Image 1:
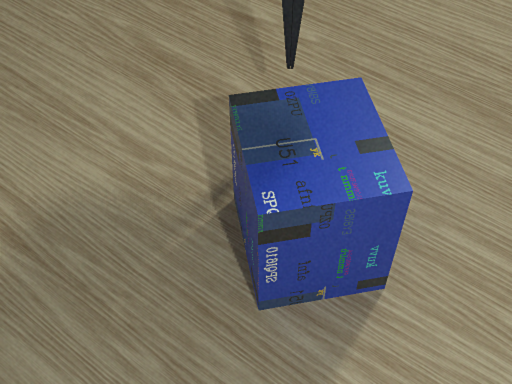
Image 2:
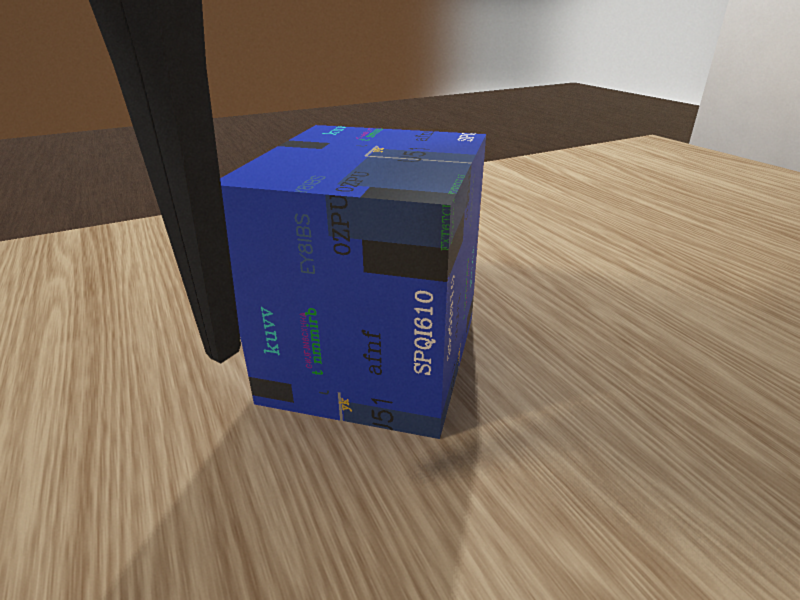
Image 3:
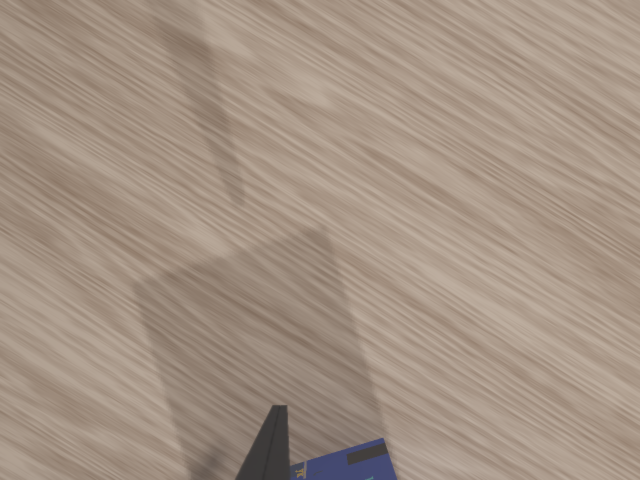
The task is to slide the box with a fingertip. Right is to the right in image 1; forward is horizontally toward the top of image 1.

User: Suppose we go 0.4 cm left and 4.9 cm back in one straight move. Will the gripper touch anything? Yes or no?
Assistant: Yes
